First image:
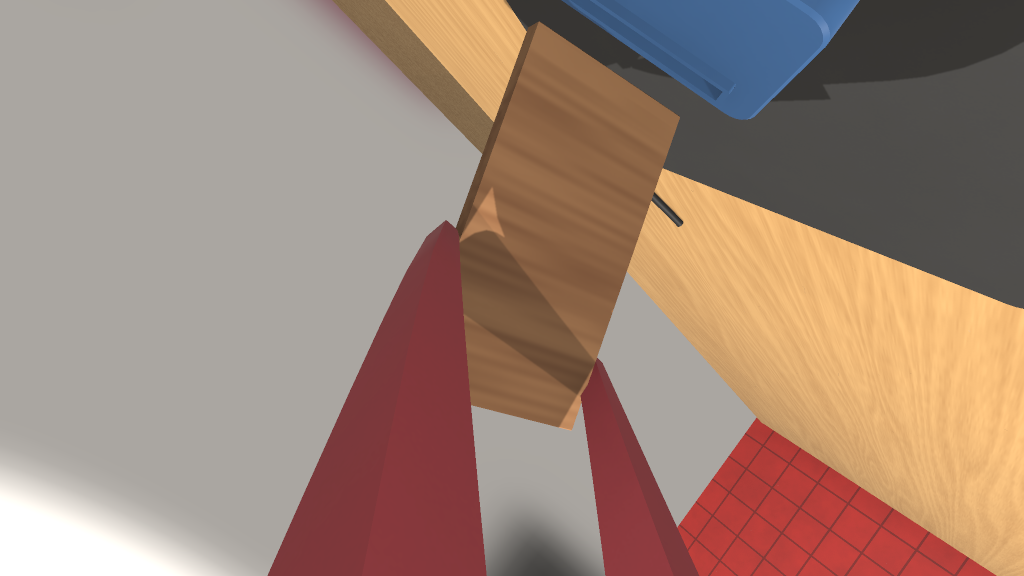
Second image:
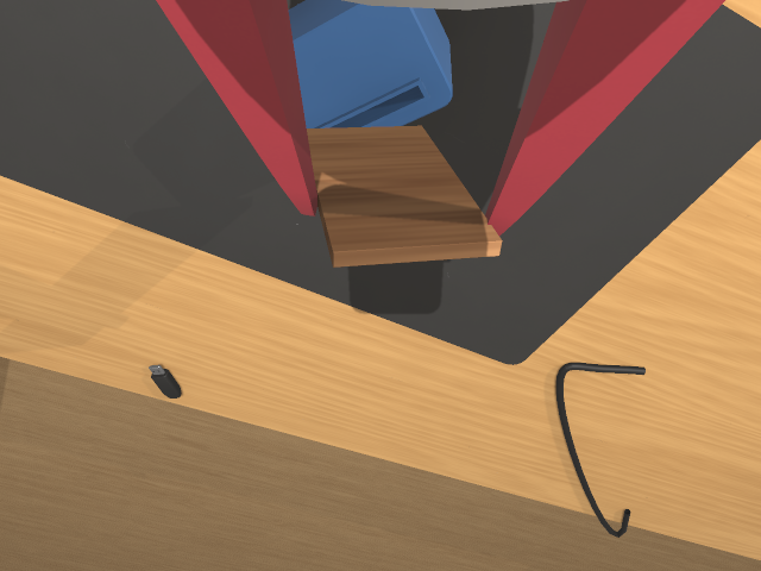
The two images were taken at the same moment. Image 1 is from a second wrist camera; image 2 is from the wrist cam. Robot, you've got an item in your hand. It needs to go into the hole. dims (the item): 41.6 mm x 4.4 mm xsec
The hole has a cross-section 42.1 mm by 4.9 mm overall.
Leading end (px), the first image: (609, 74)
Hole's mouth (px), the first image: (640, 42)
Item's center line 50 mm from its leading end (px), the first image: (534, 286)
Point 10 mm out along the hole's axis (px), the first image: (613, 77)
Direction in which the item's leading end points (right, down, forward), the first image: [0.33, -0.94, 0.05]
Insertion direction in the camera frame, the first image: [0.60, -0.80, 0.03]
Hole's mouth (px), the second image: (367, 116)
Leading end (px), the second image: (362, 133)
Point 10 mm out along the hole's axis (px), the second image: (365, 131)
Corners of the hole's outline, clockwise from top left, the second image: (313, 135), (418, 85), (424, 97), (321, 145)
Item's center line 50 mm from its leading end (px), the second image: (394, 200)
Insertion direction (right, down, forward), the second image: [0.06, -0.69, 0.72]
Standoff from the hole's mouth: 9.9 mm
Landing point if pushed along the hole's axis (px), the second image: (364, 118)
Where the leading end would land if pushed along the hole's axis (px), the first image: (635, 39)
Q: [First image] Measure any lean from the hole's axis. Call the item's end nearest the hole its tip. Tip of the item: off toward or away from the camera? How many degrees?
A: Away, 3°
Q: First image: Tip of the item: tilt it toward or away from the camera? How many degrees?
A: Toward, 3°
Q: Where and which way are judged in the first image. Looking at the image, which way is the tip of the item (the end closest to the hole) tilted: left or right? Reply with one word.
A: left
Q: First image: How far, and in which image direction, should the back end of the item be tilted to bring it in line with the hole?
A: 17° to the left
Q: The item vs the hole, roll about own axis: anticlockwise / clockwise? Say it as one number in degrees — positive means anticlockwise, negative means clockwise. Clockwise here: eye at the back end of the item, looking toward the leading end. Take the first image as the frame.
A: -32
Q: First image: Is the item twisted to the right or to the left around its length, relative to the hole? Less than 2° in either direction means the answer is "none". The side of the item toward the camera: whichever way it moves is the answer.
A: Right
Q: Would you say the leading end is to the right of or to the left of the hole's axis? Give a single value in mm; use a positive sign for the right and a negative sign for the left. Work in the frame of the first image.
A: -1.3
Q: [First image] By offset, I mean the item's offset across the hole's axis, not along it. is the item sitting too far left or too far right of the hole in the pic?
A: too far left
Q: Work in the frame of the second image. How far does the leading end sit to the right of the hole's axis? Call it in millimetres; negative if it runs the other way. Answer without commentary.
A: -0.9
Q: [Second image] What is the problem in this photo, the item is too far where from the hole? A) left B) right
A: A
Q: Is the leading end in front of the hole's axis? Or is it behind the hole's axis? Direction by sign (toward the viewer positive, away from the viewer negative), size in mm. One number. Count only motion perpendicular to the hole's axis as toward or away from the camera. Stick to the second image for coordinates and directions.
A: -0.9
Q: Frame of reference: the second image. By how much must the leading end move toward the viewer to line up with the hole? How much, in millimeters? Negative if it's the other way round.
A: 0.9
